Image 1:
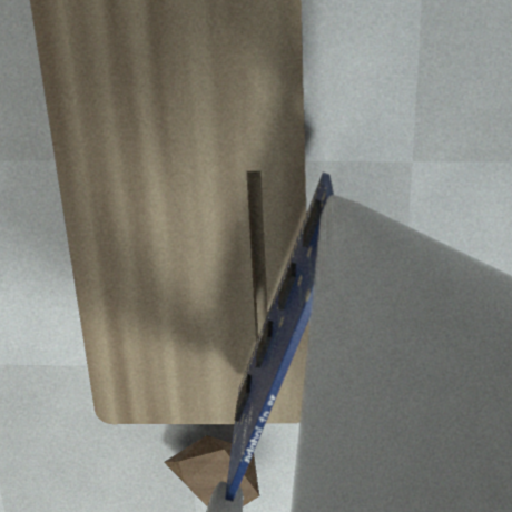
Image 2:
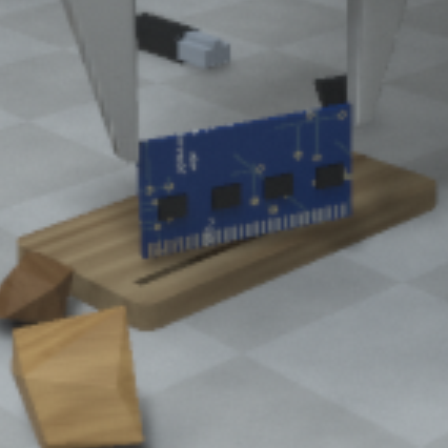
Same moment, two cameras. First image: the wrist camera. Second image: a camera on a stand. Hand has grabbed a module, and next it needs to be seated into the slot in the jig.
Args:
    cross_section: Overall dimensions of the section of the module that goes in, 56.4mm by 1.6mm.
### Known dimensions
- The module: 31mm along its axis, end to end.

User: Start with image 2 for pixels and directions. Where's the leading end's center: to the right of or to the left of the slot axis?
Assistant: Right
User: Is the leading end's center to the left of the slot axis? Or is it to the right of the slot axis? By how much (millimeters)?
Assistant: 6.0 mm right
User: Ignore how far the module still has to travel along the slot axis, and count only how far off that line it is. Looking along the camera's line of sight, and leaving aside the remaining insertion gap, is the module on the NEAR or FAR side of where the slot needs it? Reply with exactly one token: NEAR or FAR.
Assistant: NEAR
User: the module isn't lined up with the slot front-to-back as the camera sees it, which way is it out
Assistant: forward, toward the camera
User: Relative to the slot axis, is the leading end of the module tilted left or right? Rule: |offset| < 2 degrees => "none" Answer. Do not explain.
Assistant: none
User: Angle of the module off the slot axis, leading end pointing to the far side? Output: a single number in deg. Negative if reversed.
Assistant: +3
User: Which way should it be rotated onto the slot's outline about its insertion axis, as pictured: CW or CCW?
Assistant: CCW
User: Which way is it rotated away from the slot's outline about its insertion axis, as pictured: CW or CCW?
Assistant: CW
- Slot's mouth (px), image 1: [260, 292]
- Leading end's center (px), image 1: [281, 287]
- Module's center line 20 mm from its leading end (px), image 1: [279, 342]
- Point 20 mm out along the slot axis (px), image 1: [251, 342]
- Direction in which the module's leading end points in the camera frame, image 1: [0.00, -0.33, 0.94]
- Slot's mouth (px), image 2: [224, 248]
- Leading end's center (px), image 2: [248, 236]
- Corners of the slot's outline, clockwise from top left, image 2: [132, 281], [300, 213], [309, 217], [141, 285]
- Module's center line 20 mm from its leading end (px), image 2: [246, 163]
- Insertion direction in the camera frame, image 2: [0.03, 0.92, 0.38]
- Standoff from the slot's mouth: 3.8 mm
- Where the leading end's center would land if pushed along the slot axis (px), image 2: [248, 250]
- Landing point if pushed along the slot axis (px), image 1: [282, 279]
